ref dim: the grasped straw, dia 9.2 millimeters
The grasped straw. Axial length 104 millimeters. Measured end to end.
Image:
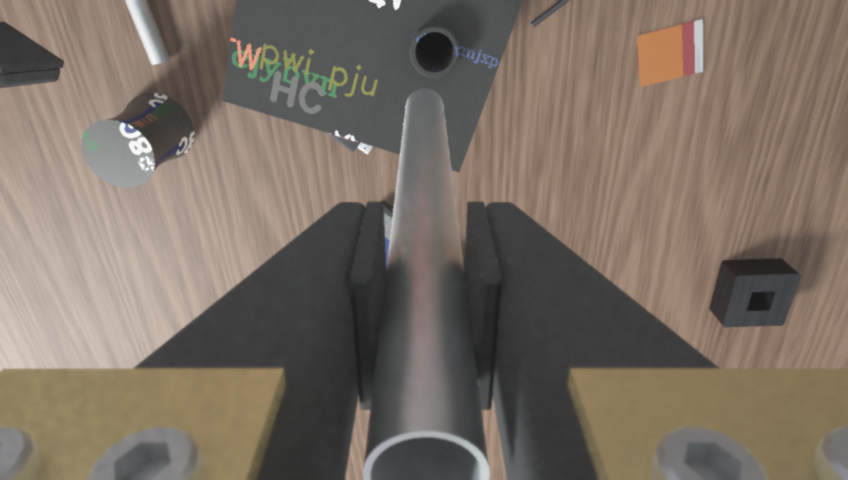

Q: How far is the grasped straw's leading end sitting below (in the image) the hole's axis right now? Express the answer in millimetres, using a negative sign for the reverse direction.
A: 10.3
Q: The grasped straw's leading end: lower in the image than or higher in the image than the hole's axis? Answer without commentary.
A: lower
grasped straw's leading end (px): [424, 107]
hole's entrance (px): [434, 52]
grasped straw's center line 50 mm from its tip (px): [425, 186]
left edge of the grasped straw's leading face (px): [405, 107]
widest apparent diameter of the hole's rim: 41 px
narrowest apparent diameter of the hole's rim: 39 px
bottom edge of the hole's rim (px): [434, 72]
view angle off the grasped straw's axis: 14 degrees
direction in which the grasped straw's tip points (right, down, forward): [0.00, -0.47, 0.88]
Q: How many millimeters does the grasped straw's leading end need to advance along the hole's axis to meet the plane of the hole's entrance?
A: Hard to tell when looking along the axis: roughly 2 to 18 mm. A side view would help.
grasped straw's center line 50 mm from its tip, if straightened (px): [425, 186]
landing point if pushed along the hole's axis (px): [424, 92]
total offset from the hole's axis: 10.6 mm
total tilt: 0 degrees
